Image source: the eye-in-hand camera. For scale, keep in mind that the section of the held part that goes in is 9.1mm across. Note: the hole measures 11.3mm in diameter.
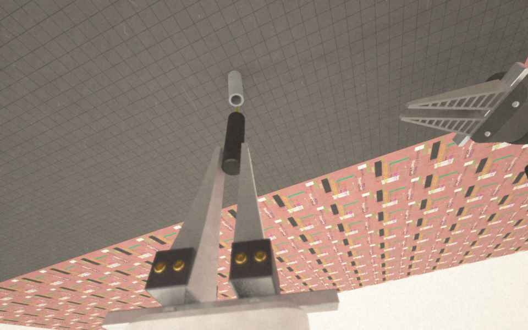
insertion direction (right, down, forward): [-0.11, -0.73, 0.67]
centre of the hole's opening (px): (236, 100)
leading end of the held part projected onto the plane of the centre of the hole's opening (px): (237, 104)
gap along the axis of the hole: 3.9 mm
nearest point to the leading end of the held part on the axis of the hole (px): (236, 102)
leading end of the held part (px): (237, 106)
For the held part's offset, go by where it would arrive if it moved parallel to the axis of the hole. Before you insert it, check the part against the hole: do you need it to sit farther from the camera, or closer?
Closer
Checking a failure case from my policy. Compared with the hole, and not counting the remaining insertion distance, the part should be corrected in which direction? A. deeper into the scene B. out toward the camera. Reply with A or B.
B
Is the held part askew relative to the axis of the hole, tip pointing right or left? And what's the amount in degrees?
4° right
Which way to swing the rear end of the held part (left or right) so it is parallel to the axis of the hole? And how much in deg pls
4° right
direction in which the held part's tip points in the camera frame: [-0.04, -0.65, 0.76]
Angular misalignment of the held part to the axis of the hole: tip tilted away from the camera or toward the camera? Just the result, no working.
away
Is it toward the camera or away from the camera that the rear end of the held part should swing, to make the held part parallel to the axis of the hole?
away
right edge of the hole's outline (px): (241, 99)
